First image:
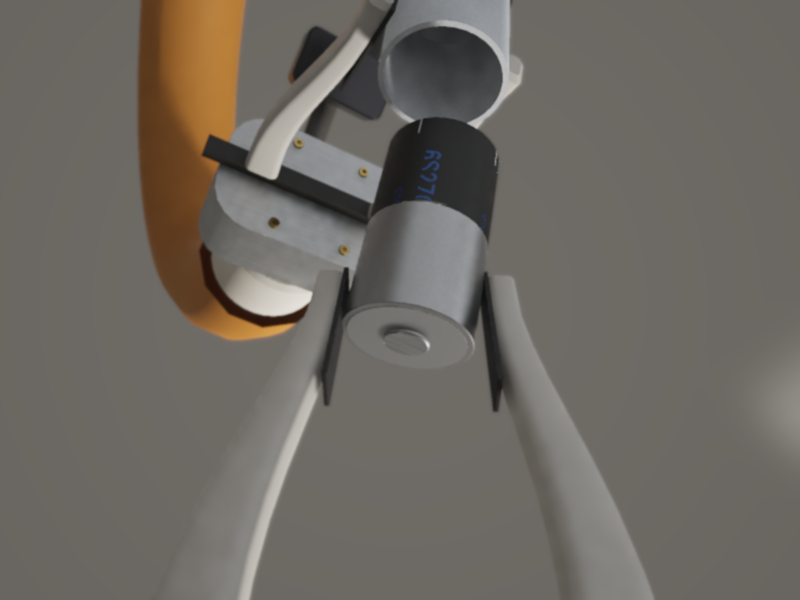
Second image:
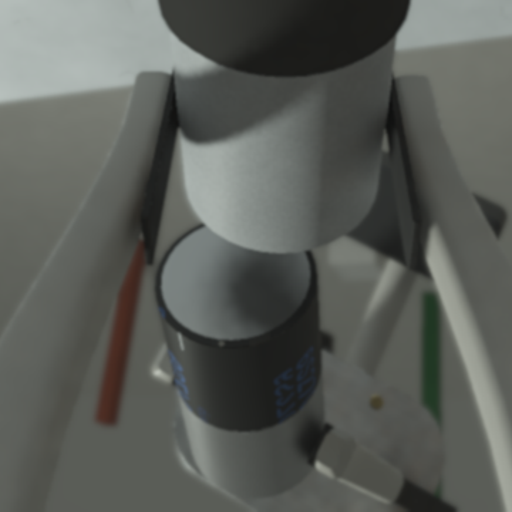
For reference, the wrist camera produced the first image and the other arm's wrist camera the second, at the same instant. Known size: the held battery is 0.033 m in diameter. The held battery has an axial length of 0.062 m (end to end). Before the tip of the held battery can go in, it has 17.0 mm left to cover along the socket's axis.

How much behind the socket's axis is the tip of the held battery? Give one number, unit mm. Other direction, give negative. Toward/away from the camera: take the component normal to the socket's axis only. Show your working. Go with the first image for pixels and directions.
The first image: leading end at x=443, y=160, socket at x=442, y=80
The second image: leading end at x=235, y=275, socket at x=281, y=174
Let g be the gap along the axis, d the offset away from the first image's camera, and s the offset to the right in the first image
s ≈ 2.3 mm
In the first image it looks 22.0 mm out along the axis: 0.61 g + 0.79 d - 0.01 s = 22.0
In the second image it looks -8.8 mm across the axis (right is positive): -0.46 d - 0.89 s = -8.8
Solving: g = 17.1 mm, d = 14.7 mm
Answer: 14.7
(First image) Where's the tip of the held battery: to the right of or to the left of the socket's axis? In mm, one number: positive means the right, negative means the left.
2.3
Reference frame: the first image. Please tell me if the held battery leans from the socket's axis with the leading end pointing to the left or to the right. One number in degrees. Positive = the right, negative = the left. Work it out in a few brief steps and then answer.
Leading end at x=443, y=160
50 mm back along its center line: x=414, y=302
If it were straight, that would be at x=430, y=302
The difference has a component of 16.1 px to the left
At about 3.97 px/mm, that's 16.1 / 3.97 = 4.1 mm
Its back end leans asin(4.1 / 50) = 5° that way, so its leading end points to the right
Answer: 5
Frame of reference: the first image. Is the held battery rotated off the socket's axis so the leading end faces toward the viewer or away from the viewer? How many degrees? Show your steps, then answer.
Leading end at x=443, y=160
50 mm back along its center line: x=414, y=302
If it were straight, that would be at x=430, y=302
The difference has a component of 1.4 px away from the viewer
At about 2.13 px/mm, that's 1.4 / 2.13 = 0.7 mm
Its back end leans asin(0.7 / 50) = 1° that way, so its leading end points toward the viewer
Answer: 1 deg toward
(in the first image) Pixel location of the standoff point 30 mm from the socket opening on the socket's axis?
x=435, y=154
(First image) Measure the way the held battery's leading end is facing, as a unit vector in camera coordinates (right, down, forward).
[0.18, -0.83, 0.52]
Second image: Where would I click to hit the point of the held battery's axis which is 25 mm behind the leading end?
x=245, y=347
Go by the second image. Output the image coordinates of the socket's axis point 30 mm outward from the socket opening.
x=279, y=264
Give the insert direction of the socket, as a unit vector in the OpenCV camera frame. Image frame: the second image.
[0.00, -0.73, -0.68]
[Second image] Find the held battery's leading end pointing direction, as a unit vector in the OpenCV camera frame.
[-0.06, -0.76, -0.64]
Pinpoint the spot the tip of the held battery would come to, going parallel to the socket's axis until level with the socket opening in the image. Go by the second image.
x=233, y=222
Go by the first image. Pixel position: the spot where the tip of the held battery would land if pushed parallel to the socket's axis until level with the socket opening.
x=446, y=120
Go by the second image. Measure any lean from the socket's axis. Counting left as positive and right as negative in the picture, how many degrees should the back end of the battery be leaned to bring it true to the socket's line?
4°
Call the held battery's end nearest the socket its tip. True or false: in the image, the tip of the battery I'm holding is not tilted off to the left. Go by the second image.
False
